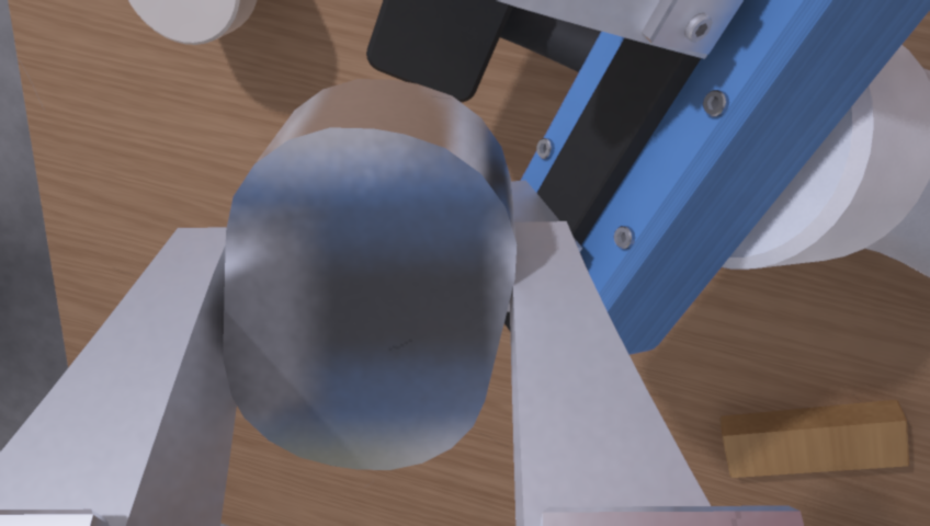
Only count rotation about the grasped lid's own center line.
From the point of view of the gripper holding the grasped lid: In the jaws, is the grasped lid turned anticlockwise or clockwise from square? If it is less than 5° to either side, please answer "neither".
clockwise
